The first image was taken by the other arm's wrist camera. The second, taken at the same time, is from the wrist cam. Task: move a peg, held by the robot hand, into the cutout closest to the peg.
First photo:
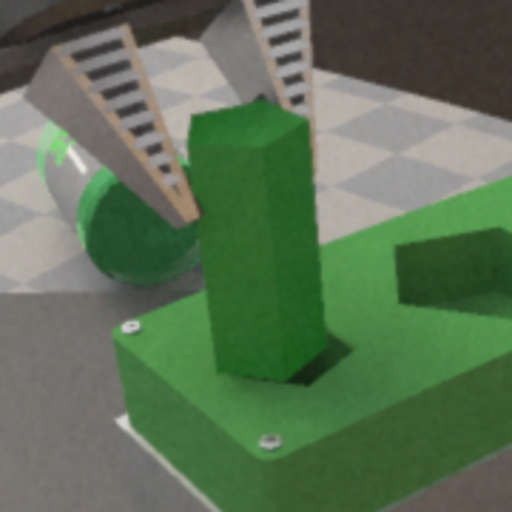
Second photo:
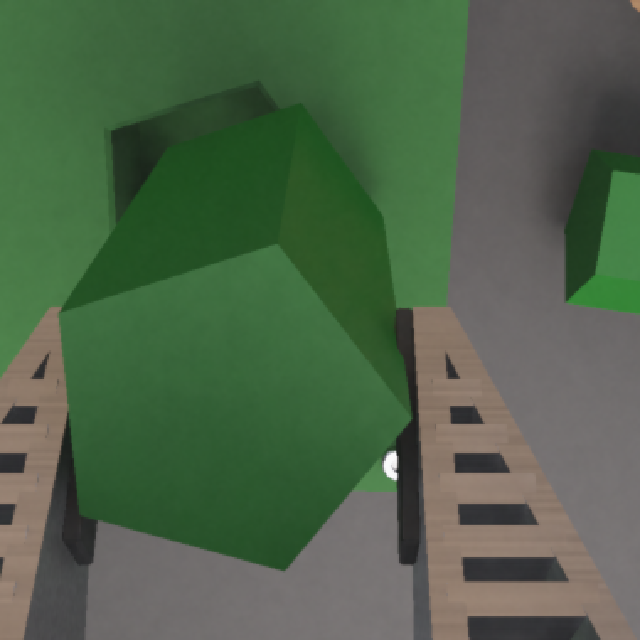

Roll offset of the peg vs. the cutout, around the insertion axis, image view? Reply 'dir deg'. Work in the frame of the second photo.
ccw 2
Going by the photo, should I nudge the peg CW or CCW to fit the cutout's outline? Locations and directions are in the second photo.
Nudge it 2° CW.
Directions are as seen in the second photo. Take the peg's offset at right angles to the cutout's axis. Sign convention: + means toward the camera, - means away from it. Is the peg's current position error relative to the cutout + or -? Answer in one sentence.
The error is +.
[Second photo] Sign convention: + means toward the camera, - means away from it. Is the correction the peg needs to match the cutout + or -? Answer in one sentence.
The correction is -.
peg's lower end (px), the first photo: (266, 350)
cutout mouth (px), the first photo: (288, 350)
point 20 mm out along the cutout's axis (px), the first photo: (282, 286)
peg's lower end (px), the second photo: (266, 215)
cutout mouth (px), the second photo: (217, 210)
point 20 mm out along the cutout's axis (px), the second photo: (202, 252)
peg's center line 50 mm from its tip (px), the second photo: (237, 350)
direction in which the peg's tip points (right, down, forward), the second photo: [0.00, -0.41, 0.91]
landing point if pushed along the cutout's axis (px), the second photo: (267, 210)
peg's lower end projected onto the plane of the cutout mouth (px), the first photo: (267, 360)
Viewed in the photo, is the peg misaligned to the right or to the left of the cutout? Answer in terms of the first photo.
Left
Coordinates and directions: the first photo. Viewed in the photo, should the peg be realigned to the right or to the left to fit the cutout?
Right
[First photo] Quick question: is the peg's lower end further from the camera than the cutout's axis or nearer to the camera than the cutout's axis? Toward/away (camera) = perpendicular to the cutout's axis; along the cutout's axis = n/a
nearer
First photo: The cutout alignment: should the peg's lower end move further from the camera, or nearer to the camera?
further
